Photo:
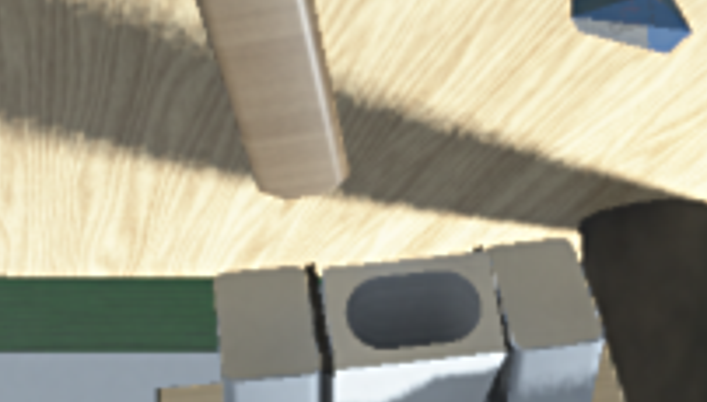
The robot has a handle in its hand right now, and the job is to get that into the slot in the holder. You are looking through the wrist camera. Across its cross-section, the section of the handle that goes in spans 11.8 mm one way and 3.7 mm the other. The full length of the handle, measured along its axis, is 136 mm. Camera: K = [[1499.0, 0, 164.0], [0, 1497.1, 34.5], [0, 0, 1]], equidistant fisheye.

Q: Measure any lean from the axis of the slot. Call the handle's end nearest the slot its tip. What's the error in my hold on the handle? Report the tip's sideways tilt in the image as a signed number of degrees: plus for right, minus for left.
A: 7.7°
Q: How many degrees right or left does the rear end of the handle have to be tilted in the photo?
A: 7.7° right.
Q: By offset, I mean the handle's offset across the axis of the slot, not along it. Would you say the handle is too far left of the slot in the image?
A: Yes
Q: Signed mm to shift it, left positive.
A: -16.8 mm
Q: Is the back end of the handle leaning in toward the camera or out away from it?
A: toward
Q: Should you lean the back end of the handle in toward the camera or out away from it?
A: away
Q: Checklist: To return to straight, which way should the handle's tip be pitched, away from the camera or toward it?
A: The tip should be pitched 1.8° toward the camera.
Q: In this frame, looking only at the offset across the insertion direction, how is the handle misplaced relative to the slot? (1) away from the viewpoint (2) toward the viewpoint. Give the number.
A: 1
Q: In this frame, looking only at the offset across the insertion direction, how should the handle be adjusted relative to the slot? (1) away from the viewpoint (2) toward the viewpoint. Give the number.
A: 2
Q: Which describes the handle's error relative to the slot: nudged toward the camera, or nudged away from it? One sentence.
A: It's nudged away from the camera.
